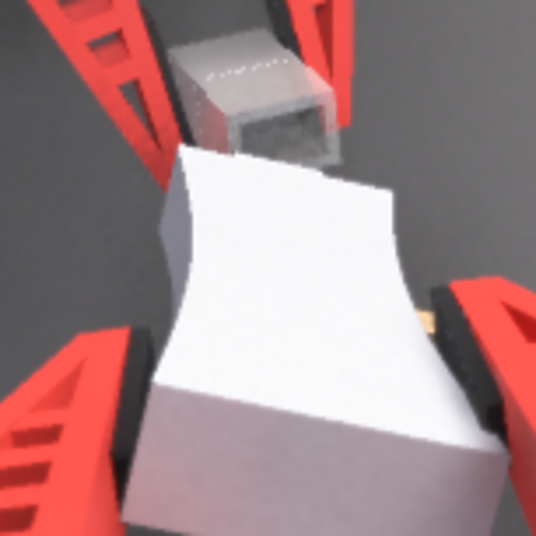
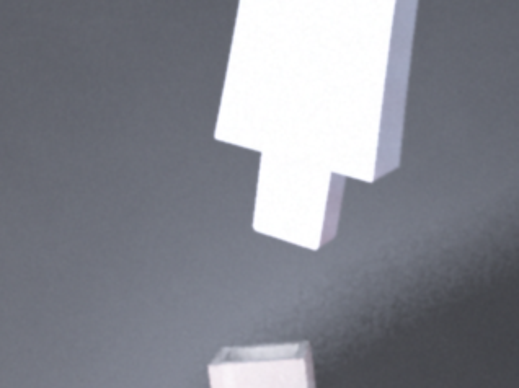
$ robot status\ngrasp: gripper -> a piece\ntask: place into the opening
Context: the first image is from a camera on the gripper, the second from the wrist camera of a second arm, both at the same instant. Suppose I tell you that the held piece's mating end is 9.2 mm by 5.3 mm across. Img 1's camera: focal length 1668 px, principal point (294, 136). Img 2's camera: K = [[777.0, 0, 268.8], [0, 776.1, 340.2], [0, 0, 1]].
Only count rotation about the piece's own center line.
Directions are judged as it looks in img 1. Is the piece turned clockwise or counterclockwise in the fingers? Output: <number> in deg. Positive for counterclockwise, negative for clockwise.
-21
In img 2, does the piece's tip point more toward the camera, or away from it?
Away
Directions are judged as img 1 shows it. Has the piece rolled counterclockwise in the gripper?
No
